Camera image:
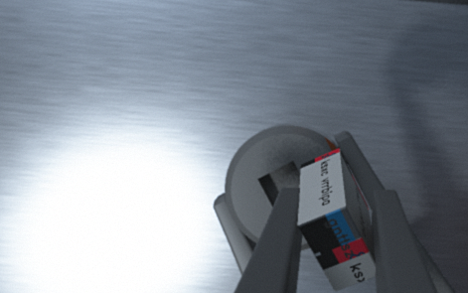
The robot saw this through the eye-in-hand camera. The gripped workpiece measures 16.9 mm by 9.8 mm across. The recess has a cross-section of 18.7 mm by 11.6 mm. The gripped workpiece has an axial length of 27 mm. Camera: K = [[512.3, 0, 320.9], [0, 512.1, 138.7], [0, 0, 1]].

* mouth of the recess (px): [290, 198]
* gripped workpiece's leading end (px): [334, 185]
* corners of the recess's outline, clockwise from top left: [257, 179], [293, 160], [323, 217], [287, 235]
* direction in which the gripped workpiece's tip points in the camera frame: [-0.01, -0.38, 0.92]
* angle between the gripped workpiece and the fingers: 5°
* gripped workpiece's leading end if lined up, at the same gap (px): [284, 218]
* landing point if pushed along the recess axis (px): [332, 170]
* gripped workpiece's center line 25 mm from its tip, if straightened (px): [338, 207]
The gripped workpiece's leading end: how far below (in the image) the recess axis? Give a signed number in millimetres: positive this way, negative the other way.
-8.1
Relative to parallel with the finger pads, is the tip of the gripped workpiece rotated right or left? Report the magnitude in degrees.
left, 3°
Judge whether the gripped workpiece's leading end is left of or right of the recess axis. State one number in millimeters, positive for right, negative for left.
12.1
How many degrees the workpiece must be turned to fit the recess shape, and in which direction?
2° counterclockwise
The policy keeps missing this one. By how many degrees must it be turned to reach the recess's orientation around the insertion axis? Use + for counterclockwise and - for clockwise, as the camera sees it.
2°
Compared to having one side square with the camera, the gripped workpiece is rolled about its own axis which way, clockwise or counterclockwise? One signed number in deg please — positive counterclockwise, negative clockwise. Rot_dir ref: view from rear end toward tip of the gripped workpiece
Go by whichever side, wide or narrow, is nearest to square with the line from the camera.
20
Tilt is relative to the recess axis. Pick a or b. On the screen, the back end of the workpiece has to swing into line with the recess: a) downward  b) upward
b
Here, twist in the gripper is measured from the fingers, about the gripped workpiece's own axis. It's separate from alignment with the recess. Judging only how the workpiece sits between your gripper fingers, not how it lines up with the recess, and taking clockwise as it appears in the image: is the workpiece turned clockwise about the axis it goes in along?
No
